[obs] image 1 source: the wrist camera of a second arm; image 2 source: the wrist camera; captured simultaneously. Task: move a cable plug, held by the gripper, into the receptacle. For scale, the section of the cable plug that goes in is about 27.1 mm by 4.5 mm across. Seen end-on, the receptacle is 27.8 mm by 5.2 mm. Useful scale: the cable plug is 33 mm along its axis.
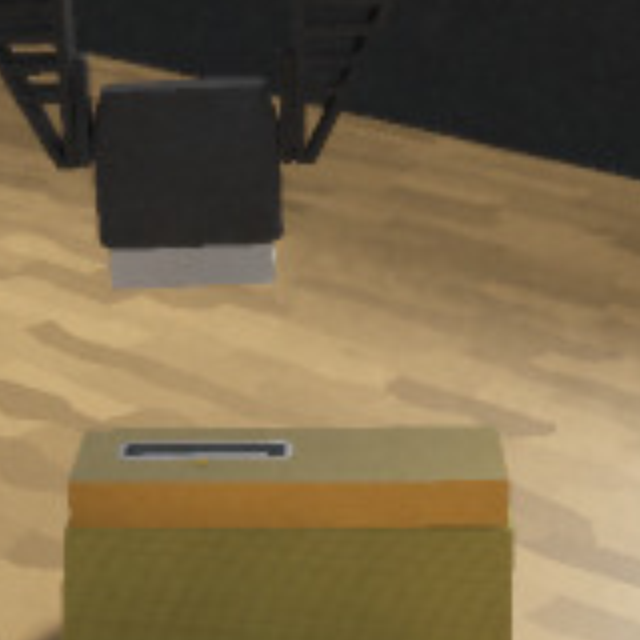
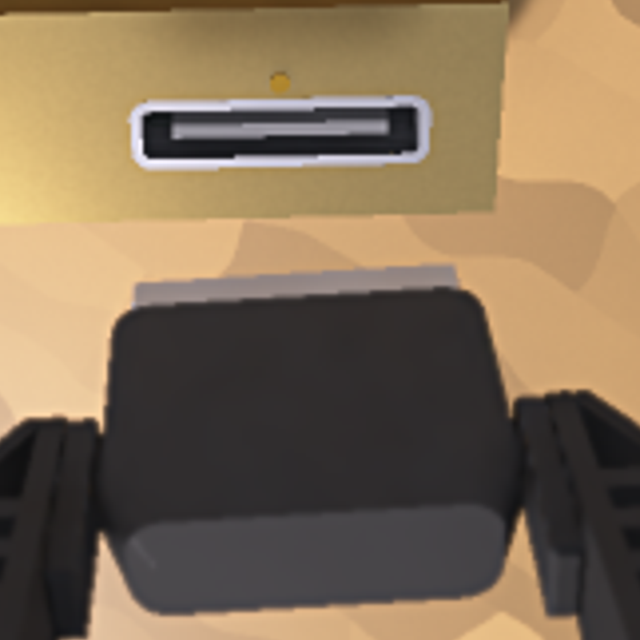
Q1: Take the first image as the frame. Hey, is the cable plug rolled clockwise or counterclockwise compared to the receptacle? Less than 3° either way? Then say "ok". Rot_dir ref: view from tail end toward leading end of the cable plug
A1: ok
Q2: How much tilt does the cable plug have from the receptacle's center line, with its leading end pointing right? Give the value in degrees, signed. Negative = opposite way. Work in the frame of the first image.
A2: 1
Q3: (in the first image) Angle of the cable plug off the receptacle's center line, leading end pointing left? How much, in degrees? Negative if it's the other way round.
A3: -1
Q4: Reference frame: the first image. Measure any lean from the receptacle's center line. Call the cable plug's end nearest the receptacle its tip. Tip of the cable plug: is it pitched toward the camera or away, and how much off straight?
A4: Toward, 2°
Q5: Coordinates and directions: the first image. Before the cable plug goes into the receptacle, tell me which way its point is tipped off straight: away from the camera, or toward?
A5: Toward
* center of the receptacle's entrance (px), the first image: [205, 450]
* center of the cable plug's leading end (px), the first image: [194, 283]
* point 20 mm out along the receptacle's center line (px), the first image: [200, 341]
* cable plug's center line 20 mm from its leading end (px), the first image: [187, 164]
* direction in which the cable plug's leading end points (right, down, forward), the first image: [0.05, 0.94, 0.34]
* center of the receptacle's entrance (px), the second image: [280, 133]
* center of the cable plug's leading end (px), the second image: [295, 293]
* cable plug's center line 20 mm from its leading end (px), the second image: [306, 443]
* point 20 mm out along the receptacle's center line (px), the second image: [284, 230]
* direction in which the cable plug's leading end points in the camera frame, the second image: [-0.03, -0.61, 0.80]
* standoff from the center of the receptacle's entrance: 30 mm
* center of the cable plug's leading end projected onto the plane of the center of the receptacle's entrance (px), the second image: [287, 138]
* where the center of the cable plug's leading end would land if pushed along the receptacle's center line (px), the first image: [201, 448]
